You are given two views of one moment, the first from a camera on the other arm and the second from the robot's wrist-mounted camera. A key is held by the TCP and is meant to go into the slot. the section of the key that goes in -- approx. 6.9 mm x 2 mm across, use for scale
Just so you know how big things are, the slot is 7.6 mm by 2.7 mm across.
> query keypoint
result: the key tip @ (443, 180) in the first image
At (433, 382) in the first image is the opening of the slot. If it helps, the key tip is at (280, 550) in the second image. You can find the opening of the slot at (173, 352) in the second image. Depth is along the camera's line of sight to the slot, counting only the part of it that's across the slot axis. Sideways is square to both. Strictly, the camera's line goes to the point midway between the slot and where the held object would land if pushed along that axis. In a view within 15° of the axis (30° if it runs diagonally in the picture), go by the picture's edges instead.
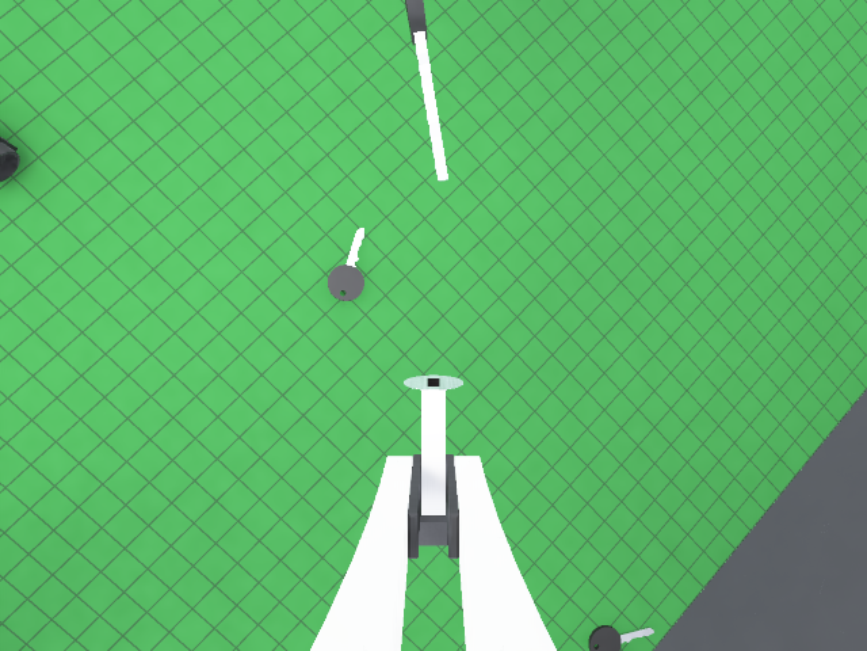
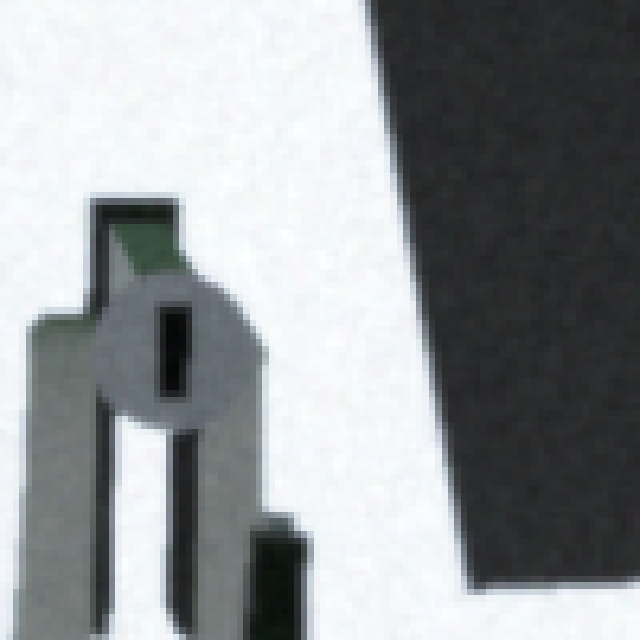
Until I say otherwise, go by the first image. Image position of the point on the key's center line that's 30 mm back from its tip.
(417, 21)

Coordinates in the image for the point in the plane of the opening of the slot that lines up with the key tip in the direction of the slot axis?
(442, 385)

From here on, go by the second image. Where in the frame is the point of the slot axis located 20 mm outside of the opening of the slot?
(206, 417)

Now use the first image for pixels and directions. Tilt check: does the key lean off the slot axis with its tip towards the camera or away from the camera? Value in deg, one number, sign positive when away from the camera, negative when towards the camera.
0

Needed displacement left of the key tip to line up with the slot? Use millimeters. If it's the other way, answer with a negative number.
2.0

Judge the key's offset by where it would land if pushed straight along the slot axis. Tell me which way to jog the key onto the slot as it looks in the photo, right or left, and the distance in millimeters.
Left, 2.0 millimeters

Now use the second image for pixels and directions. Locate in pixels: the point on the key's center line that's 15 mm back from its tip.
(277, 627)

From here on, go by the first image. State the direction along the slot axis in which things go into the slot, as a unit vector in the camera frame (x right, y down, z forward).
[0.00, 0.99, 0.15]

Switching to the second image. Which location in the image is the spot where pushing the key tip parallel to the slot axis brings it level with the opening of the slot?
(197, 388)

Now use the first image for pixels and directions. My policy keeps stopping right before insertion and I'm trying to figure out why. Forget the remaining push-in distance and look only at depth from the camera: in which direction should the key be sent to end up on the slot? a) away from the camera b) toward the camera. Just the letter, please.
a

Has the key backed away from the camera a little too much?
No

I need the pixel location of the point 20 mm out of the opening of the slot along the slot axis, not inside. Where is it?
(433, 289)

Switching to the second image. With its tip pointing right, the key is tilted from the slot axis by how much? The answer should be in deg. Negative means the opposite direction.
8

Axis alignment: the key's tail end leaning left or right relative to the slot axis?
Left

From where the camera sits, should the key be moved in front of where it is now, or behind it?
in front

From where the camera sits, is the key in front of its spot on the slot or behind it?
behind

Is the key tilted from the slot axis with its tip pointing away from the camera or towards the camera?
Away

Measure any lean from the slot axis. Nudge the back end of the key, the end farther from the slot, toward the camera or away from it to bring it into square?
Away from it
